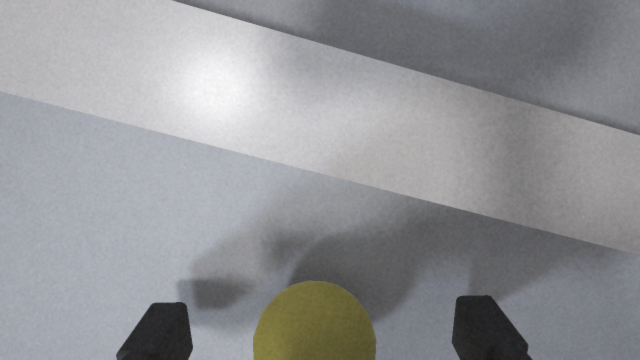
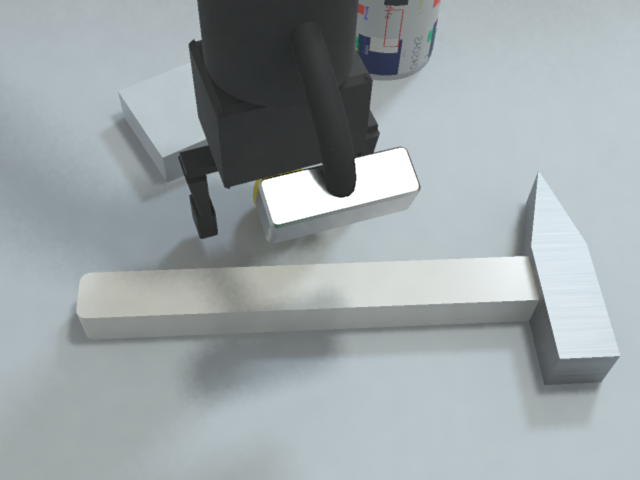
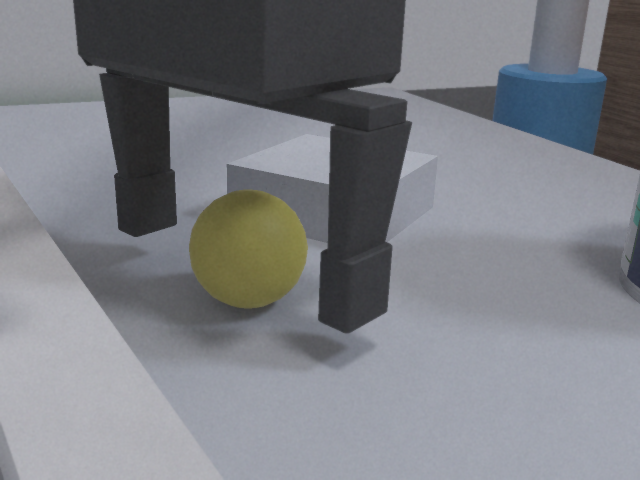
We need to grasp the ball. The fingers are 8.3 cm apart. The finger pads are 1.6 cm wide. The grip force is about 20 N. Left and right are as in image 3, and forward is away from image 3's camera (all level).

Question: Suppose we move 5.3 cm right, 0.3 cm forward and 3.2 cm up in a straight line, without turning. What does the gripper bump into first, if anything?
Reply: Nothing
